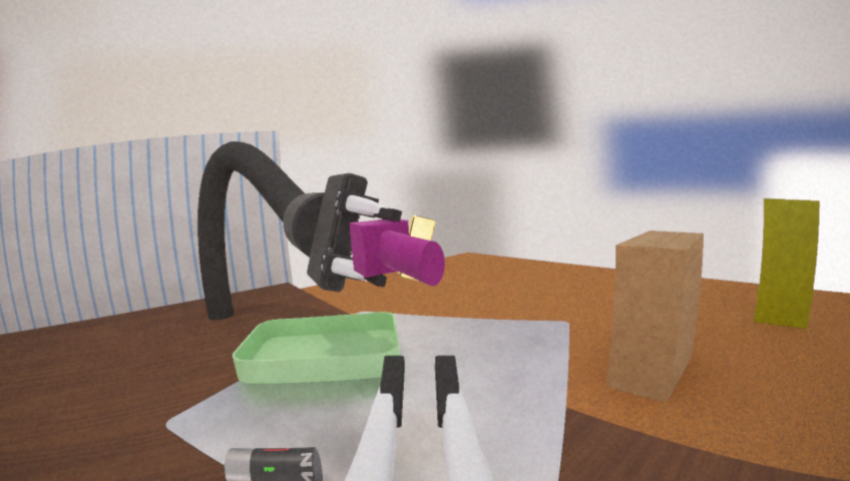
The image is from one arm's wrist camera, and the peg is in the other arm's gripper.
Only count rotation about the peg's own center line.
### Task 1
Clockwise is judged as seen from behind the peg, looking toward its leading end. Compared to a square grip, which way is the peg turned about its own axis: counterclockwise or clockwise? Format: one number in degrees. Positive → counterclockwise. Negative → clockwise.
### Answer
-19
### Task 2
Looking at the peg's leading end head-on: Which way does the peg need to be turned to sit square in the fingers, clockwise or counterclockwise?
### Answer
clockwise
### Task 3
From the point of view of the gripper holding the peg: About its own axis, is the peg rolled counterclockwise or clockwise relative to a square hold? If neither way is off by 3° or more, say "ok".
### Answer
clockwise
